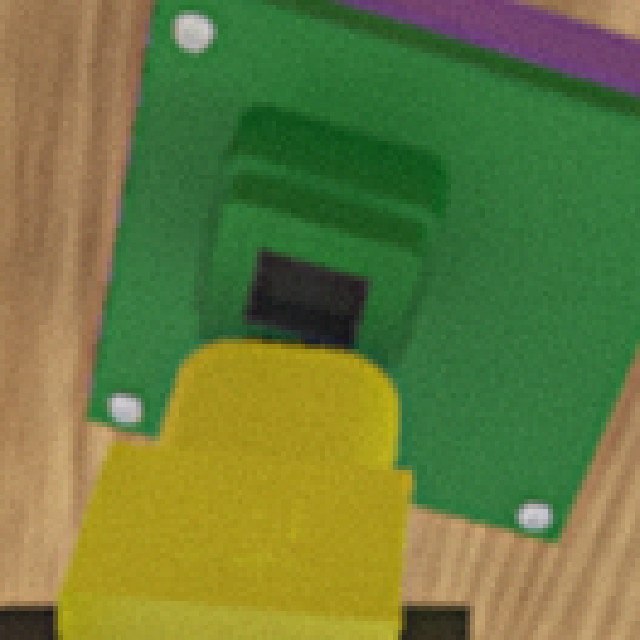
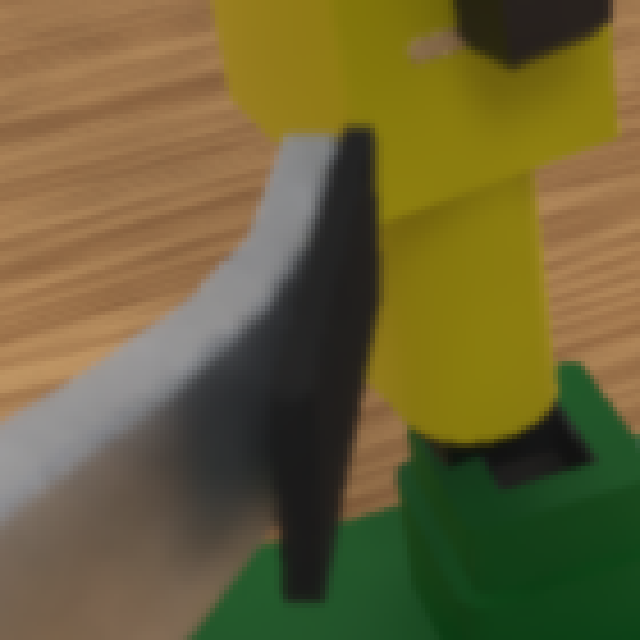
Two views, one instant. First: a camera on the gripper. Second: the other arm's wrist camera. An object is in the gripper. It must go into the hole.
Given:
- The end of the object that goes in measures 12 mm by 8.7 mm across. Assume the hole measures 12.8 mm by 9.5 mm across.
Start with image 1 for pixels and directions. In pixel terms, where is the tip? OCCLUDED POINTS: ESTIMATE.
(294, 369)
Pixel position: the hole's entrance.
(306, 300)
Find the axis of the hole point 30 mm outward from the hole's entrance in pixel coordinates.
(269, 443)
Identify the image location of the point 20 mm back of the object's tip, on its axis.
(275, 467)
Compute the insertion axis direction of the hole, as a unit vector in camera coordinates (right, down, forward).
[0.03, -0.64, 0.77]
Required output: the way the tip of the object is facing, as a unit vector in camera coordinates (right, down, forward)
[0.00, -0.65, 0.76]
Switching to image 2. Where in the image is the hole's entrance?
(526, 439)
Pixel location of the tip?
(459, 425)
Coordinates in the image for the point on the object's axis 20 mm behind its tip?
(436, 256)
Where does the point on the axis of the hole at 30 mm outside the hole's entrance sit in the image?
(495, 183)
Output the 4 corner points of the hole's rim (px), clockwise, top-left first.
(464, 420), (548, 396), (592, 460), (503, 486)
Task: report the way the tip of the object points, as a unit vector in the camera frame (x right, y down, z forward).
[0.08, 0.84, 0.53]
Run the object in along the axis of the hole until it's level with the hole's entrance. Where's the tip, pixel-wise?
(464, 461)
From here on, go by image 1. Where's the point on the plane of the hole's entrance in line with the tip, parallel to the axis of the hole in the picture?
(299, 349)
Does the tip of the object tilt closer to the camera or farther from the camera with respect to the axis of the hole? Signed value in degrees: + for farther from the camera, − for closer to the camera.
0
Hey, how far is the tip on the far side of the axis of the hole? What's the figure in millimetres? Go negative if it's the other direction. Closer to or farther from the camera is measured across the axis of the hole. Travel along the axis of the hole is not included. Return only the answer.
7.0
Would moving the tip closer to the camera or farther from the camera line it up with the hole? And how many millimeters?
7.0 mm closer
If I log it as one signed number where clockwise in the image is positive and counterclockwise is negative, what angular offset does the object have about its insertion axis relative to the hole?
-10°
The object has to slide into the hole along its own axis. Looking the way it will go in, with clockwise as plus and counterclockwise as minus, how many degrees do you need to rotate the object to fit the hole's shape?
+10°
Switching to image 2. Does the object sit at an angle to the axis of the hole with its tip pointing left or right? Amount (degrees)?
0°
